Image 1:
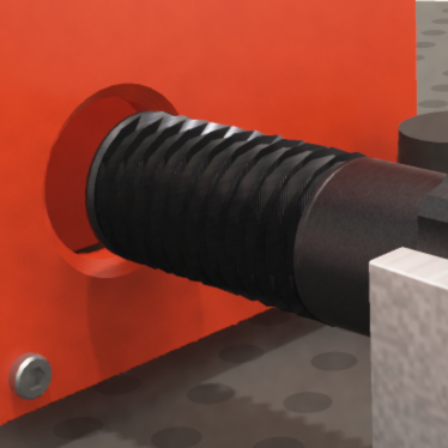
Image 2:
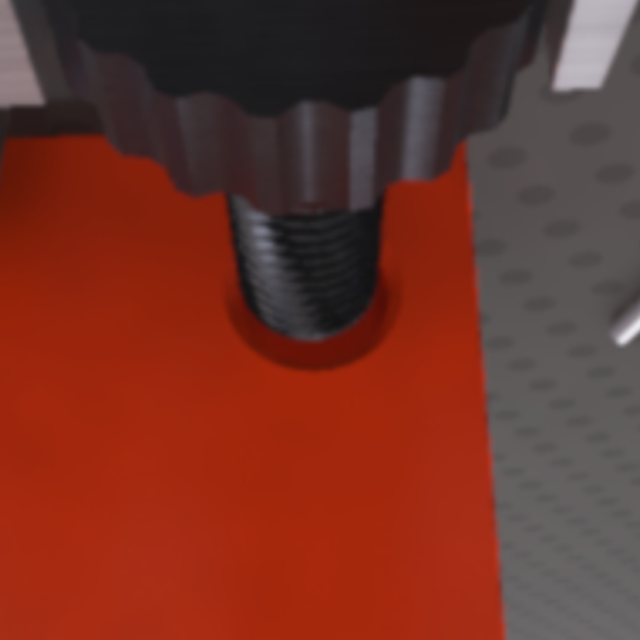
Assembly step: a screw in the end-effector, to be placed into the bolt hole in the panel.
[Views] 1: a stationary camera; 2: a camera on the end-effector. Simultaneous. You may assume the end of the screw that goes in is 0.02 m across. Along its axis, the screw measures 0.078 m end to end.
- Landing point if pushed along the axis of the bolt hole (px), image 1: [123, 180]
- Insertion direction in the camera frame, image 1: [-0.71, -0.23, 0.67]
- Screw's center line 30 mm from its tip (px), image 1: [313, 231]

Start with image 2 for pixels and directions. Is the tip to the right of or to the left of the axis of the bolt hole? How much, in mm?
Left, 0.6 mm
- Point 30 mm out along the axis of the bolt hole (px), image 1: [289, 228]
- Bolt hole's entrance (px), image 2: [313, 288]
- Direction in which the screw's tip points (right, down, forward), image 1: [-0.71, -0.22, 0.67]
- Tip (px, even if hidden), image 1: [140, 184]
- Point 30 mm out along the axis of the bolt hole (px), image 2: [310, 179]
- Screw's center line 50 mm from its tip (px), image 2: [300, 68]
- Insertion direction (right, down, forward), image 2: [0.00, 0.34, 0.94]
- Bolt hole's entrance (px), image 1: [120, 181]
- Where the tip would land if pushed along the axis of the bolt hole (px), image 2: [309, 289]
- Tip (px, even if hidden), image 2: [308, 279]

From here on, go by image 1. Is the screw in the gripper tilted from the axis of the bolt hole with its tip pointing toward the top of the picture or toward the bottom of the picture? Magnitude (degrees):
0 degrees
